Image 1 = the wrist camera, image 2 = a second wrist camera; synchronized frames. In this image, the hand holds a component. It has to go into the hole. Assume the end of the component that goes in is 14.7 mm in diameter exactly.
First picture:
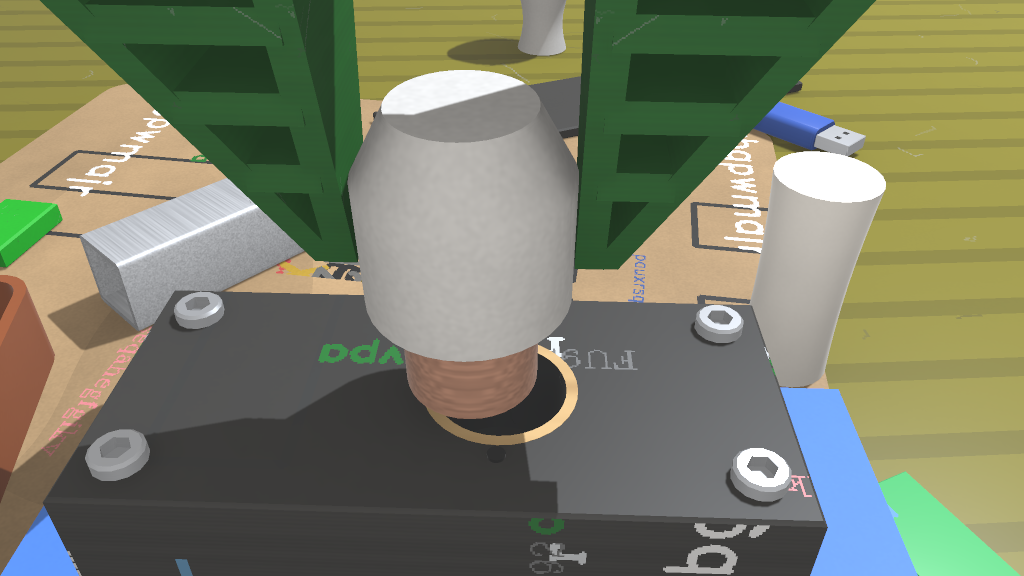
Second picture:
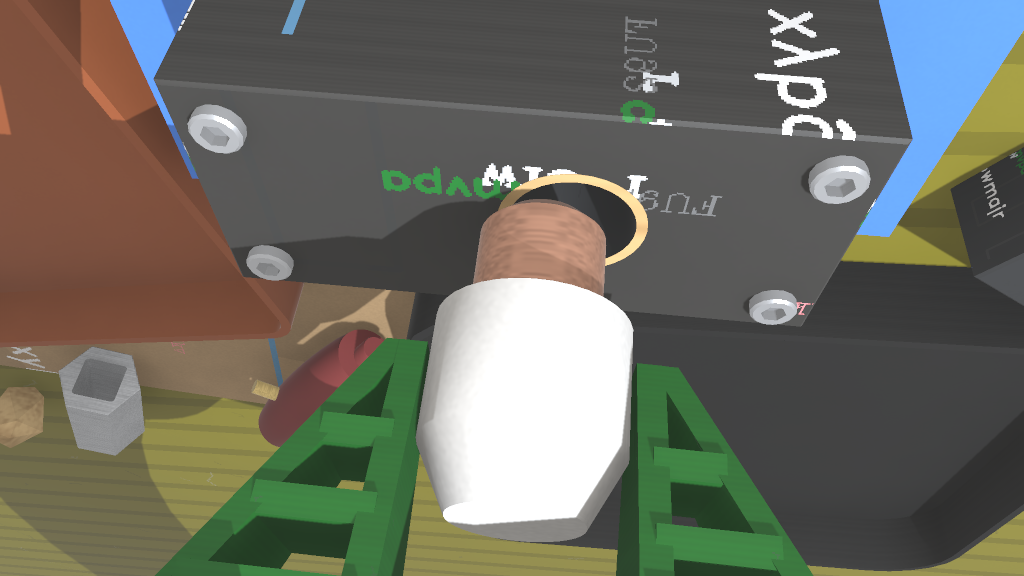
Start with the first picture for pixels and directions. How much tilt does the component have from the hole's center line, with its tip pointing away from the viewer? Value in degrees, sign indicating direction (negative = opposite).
3

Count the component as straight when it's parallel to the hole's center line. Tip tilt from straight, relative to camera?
3° away from the camera.

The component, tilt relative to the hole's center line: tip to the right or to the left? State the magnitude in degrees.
1° right

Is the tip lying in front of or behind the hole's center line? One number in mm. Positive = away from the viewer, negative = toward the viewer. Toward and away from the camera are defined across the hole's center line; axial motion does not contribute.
0.3

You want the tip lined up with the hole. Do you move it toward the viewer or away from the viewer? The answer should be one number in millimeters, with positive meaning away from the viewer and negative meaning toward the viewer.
-0.3
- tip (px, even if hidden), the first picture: (472,383)
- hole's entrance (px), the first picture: (500,387)
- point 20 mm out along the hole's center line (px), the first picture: (500,241)
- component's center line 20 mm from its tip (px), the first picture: (467,242)
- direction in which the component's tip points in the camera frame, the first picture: [0.00, 0.78, 0.63]
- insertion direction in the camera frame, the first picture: [-0.01, 0.81, 0.59]
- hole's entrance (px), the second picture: (571,225)
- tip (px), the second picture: (544,225)
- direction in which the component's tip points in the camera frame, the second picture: [0.10, -0.85, 0.51]
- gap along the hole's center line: 0.4 mm
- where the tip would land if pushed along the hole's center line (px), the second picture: (544,222)
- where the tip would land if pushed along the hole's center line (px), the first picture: (473,386)
